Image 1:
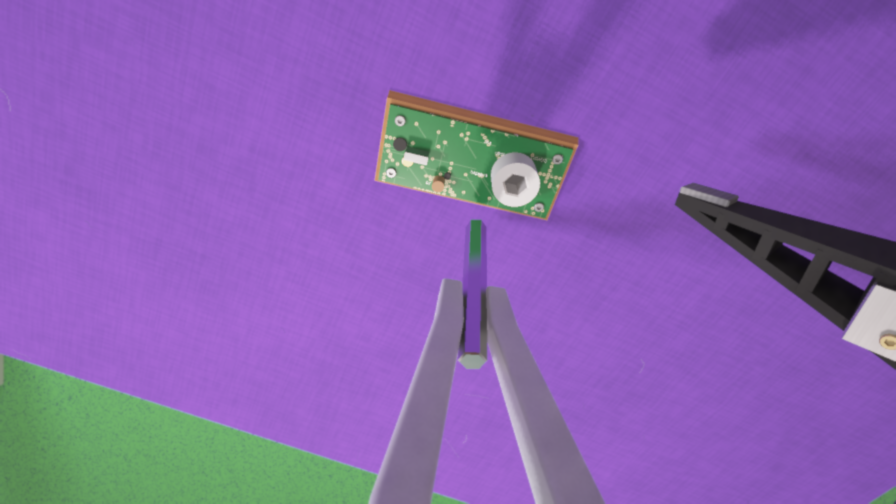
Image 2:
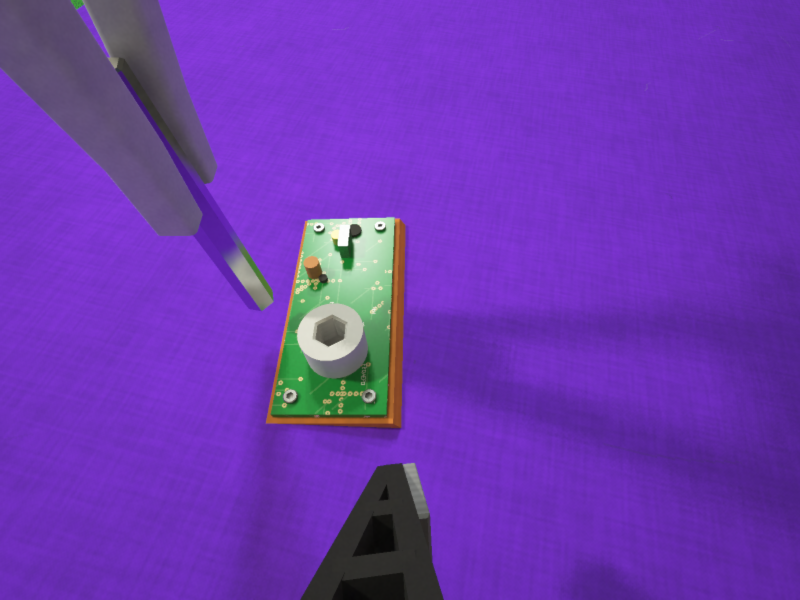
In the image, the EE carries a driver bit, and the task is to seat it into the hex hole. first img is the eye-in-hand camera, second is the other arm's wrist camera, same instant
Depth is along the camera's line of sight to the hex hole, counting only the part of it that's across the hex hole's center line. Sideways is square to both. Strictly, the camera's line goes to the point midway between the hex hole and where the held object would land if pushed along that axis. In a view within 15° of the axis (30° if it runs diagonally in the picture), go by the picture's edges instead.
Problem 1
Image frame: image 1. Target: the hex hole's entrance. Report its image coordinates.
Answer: [515, 185]
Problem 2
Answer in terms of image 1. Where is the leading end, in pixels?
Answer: [476, 226]
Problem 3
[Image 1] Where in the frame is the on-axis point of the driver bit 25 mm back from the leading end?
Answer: [475, 260]
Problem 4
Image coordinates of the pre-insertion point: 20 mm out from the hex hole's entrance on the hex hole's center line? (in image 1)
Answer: [520, 206]
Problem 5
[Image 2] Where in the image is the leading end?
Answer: [261, 300]
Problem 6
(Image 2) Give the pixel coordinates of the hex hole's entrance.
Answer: [330, 330]
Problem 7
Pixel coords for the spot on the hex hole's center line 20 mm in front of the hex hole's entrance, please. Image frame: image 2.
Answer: [316, 293]
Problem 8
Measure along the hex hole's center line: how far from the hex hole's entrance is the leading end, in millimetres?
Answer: 0.4 mm
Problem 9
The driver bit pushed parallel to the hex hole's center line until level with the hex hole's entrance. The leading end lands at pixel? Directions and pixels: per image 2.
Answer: [261, 301]
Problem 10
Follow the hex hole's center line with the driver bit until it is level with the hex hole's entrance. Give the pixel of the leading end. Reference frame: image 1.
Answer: [476, 225]
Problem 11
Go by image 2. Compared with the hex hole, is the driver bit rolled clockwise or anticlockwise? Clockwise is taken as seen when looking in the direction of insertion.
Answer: Anticlockwise
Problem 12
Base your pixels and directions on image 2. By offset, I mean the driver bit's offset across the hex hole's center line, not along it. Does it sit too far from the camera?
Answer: Yes.
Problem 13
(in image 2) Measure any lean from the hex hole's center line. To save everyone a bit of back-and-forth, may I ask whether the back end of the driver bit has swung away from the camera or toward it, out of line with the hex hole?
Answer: Away
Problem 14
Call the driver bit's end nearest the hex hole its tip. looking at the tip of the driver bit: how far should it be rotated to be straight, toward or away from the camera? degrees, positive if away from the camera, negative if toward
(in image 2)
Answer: +2.5°
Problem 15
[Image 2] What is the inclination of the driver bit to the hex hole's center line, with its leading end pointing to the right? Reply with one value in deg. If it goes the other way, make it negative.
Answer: 4.0
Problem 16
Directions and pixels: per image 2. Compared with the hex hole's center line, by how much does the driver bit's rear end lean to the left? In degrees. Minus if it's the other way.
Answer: 4.0
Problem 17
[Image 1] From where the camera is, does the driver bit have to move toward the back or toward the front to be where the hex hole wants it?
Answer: front
